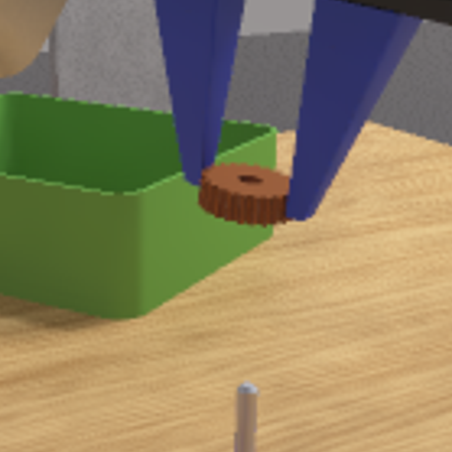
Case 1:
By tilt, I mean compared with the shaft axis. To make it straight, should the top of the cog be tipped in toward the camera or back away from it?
It should be tipped 4 degrees back away from the camera.
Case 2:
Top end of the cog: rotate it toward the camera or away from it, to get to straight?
Away
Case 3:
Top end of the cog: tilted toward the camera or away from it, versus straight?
Toward
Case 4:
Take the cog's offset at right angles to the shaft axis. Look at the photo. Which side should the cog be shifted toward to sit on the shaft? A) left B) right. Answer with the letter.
B
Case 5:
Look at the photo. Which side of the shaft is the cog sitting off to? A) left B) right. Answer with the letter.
A
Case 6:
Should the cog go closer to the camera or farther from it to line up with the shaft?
Farther
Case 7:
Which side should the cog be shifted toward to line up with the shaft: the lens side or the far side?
the far side
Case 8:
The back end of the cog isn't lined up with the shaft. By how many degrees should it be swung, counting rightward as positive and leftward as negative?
-7°
